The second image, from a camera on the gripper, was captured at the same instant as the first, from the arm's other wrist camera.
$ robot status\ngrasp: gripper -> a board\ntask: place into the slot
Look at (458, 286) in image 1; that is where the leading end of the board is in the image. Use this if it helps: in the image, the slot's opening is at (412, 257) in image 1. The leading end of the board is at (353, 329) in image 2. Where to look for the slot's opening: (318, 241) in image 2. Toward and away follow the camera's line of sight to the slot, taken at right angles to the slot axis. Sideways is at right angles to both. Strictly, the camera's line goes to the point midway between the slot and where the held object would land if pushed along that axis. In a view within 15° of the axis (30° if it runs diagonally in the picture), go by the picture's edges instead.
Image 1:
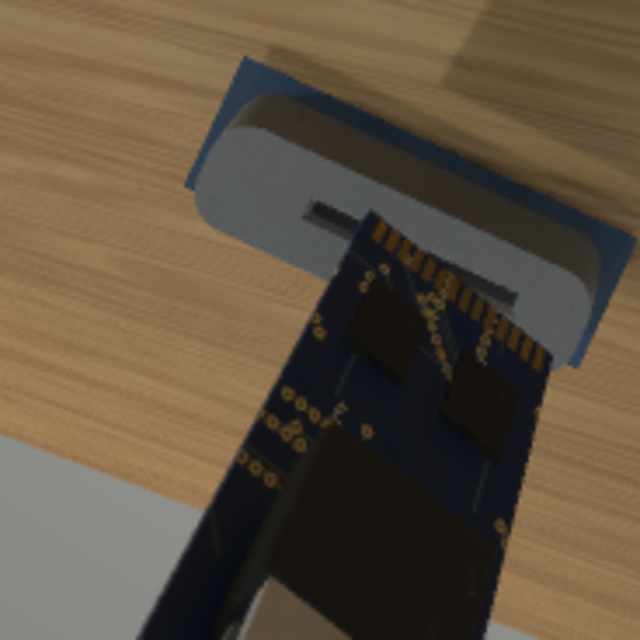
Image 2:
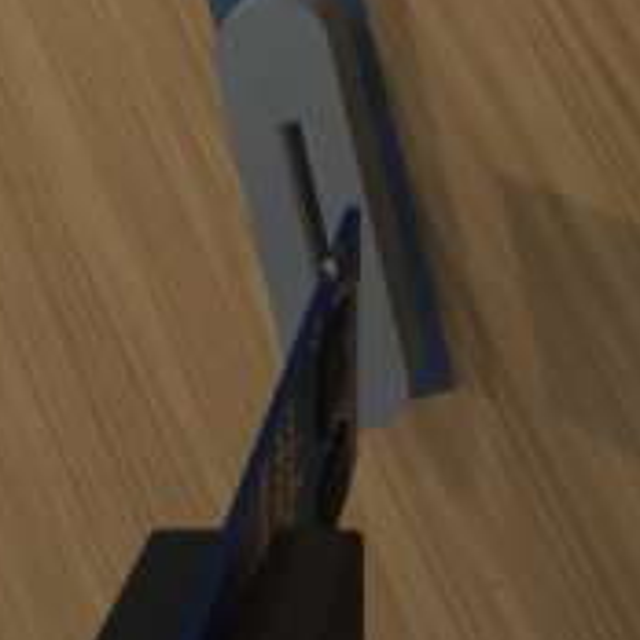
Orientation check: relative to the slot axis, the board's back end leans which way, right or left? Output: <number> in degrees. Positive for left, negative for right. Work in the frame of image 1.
0
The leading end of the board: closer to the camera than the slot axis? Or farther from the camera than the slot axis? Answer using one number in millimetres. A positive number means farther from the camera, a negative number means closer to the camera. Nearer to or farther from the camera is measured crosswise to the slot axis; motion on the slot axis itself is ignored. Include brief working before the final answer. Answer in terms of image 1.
Image 1: tip at (458, 286), slot at (412, 257)
Image 2: tip at (353, 329), slot at (318, 241)
Let g be the gap along the axis, d the offset away from image 1's camera, and s the offset to the right in image 1
s ≈ 7.1 mm
In image 1 it looks 0.7 mm out along the axis: 0.65 g + 0.76 d - 0.02 s = 0.7
In image 2 it looks 8.7 mm across the axis (right is positive): -0.75 d + 0.66 s = 8.7
Solving: g = 7.6 mm, d = -5.4 mm
Answer: -5.4
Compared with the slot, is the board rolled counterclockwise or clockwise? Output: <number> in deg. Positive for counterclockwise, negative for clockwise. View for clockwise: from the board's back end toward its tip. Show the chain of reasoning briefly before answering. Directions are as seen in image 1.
Across its tip, its midline runs from (367, 212) to (550, 359)
Matched to the slot, that would run from (352, 237) to (564, 334)
So it's rolled about 13° clockwise
Answer: -13
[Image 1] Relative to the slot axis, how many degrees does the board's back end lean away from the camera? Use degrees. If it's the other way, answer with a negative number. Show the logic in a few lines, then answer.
Tip at (458, 286)
20 mm back along its center line: (409, 414)
If it were straight, that would be at (403, 427)
The difference has a component of 13.4 px closer to the camera
At about 8.87 px/mm, that's 13.4 / 8.87 = 1.5 mm
Its back end leans asin(1.5 / 20) = 4° that way, so its tip points farther from the camera
Answer: -4
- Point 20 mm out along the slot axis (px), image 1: (353, 386)
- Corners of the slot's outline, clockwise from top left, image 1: (313, 203), (517, 298), (511, 311), (307, 216)
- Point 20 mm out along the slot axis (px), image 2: (255, 365)
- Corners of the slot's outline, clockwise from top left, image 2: (283, 128), (298, 124), (352, 354), (337, 358)
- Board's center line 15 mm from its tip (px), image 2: (319, 432)
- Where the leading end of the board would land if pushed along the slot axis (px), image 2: (372, 283)
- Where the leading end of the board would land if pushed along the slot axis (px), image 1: (476, 241)
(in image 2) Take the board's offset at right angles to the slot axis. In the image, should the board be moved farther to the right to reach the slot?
No
